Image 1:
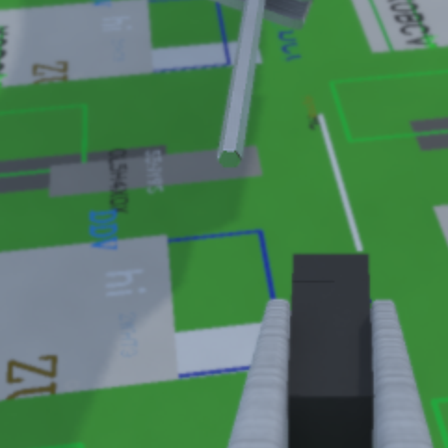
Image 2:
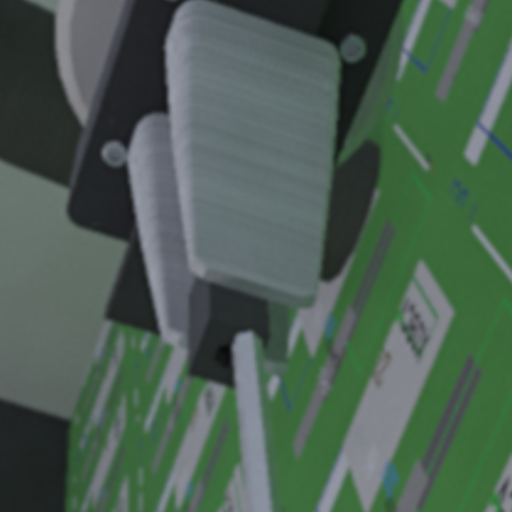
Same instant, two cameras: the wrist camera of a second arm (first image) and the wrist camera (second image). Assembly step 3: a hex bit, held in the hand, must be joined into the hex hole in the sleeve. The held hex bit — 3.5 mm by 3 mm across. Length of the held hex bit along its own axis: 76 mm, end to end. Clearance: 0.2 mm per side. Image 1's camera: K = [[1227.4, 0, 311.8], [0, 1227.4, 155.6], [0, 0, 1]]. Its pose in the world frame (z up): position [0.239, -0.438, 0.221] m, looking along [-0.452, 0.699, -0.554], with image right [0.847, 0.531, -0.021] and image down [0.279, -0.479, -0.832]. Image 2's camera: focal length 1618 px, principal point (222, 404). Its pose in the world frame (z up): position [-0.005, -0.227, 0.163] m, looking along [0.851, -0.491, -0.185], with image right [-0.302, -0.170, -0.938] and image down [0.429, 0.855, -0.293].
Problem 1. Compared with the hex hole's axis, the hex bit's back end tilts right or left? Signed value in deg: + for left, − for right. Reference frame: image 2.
-2
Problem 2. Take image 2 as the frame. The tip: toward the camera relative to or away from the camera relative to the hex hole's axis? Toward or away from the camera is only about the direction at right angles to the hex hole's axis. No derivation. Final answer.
toward
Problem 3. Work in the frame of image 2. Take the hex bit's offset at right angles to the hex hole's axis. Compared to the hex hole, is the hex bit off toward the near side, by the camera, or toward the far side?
Toward the near side, 14.1 mm.
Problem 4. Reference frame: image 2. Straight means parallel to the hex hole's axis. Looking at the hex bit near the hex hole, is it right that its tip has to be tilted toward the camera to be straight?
No
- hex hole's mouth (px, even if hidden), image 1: (330, 281)
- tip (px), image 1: (229, 159)
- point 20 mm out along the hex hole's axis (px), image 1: (331, 187)
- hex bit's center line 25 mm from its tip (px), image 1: (243, 73)
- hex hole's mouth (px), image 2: (228, 355)
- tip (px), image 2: (247, 342)
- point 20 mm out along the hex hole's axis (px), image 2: (229, 434)
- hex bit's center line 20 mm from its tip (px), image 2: (256, 435)
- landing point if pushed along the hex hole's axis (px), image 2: (243, 260)
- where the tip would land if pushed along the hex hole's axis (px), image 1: (216, 262)
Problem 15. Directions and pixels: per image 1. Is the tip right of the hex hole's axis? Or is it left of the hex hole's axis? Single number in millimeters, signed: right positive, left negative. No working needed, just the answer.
-14.2
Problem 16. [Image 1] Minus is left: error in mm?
-14.2 mm
